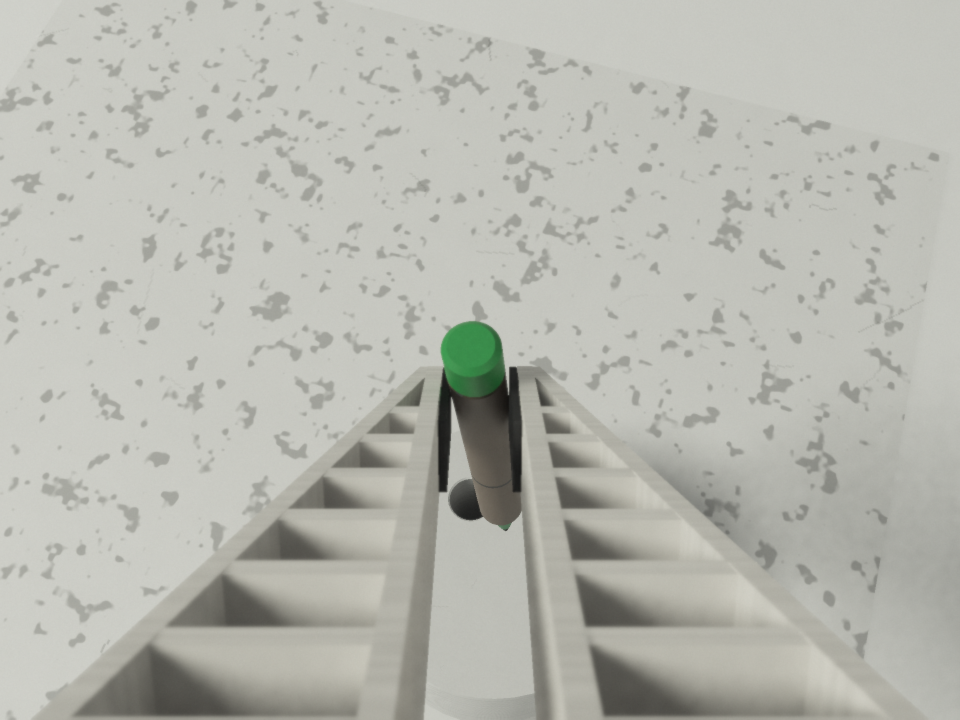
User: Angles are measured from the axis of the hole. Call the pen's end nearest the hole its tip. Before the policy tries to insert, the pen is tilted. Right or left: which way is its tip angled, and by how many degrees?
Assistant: Right, 4 degrees
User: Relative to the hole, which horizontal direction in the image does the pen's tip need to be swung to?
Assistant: Left
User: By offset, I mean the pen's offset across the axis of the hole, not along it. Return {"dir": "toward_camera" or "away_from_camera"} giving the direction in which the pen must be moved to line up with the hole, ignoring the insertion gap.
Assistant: {"dir": "away_from_camera"}
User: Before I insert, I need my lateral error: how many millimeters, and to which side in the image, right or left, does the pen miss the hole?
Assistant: 8.3 mm, right
